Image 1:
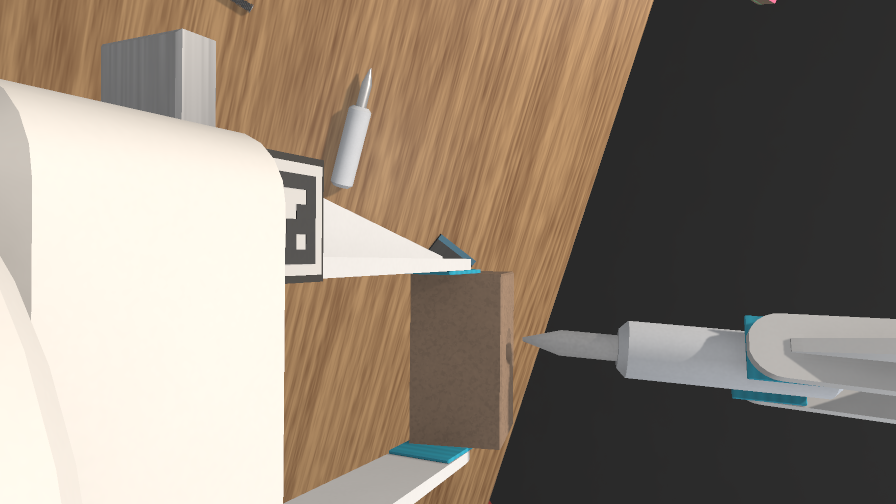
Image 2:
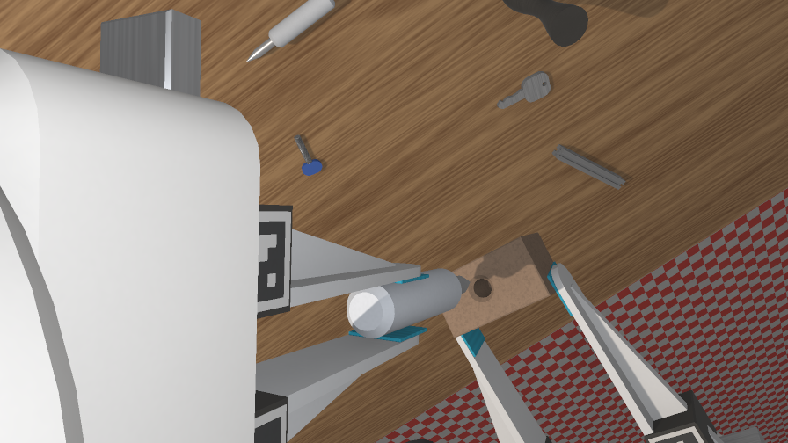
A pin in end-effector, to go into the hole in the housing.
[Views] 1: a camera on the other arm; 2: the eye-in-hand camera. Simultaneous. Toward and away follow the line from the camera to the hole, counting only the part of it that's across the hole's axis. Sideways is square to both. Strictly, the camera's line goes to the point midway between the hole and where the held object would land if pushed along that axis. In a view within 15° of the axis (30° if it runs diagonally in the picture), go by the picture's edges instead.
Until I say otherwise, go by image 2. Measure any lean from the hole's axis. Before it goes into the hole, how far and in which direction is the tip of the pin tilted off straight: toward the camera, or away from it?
3° away from the camera

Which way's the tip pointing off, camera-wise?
Away from the camera.

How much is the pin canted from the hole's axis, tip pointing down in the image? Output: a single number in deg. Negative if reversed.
1

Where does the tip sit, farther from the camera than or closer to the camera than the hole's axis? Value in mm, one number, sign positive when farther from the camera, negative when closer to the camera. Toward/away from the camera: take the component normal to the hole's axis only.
2.0

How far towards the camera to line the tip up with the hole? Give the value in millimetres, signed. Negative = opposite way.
2.0
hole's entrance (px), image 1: (508, 348)
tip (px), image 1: (522, 339)
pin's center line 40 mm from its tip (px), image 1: (701, 356)
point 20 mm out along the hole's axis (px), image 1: (597, 351)
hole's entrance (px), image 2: (480, 288)
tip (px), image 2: (468, 282)
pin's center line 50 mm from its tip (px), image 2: (401, 301)
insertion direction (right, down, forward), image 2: [0.50, -0.05, 0.86]
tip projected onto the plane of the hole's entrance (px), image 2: (472, 281)
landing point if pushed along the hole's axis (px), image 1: (510, 338)

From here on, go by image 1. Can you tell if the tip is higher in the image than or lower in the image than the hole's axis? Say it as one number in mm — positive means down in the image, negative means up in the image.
-2.2

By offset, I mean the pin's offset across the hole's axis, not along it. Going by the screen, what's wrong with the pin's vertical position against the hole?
It's high

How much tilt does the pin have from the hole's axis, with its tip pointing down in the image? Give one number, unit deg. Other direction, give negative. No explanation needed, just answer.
-3
